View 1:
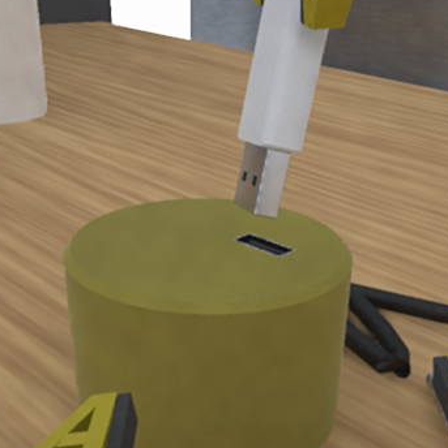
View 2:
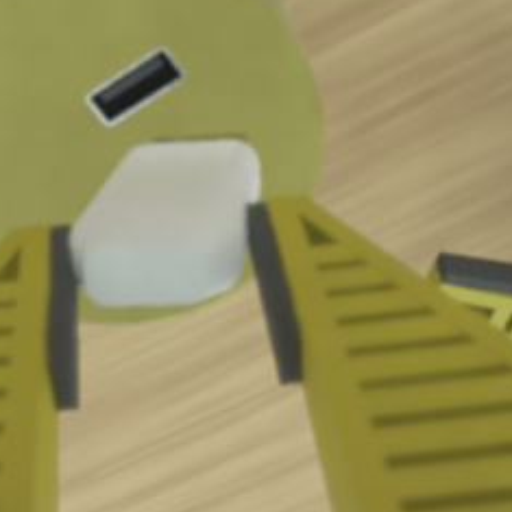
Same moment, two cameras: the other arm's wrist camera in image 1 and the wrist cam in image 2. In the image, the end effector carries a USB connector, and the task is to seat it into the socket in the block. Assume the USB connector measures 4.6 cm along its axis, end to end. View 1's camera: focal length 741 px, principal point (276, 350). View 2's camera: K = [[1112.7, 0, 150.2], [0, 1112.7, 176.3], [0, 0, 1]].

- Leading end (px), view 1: (254, 210)
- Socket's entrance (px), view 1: (263, 244)
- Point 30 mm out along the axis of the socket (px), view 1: (270, 93)
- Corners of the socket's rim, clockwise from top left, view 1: (234, 239), (249, 234), (294, 250), (279, 256)
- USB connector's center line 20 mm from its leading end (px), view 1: (277, 101)
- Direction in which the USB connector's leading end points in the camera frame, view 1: [-0.22, 0.93, 0.29]
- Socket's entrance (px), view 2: (135, 87)
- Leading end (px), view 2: (202, 151)
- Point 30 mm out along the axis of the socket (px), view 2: (134, 194)
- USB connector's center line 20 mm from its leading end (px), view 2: (182, 193)
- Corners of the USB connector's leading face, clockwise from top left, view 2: (154, 136), (247, 131), (250, 166), (157, 170)
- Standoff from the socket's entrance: 10.5 mm
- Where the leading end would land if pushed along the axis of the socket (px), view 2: (198, 116)
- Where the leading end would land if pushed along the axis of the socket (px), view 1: (252, 262)
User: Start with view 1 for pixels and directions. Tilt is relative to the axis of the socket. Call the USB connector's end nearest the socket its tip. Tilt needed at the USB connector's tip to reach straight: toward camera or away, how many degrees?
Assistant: Away, 12°
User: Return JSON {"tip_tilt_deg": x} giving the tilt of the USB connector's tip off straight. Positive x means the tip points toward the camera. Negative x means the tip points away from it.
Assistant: {"tip_tilt_deg": 12}
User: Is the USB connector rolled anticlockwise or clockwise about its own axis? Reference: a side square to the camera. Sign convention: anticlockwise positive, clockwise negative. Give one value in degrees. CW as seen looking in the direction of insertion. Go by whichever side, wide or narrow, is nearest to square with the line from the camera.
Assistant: 22
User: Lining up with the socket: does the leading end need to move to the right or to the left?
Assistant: Right
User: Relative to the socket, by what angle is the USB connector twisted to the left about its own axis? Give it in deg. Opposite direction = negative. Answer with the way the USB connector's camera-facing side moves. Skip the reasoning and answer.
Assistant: 29
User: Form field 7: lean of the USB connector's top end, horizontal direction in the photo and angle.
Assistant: Right, 10°
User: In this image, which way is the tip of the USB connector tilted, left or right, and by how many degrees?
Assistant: Left, 10 degrees
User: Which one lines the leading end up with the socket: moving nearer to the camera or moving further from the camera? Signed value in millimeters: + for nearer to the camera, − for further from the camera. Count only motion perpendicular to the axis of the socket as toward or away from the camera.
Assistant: -9.4
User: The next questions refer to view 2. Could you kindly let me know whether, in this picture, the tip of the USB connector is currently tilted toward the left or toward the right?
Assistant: The tip is tilted toward the right.
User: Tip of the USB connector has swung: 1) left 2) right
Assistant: 2
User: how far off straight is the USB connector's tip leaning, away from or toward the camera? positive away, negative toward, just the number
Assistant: +13°
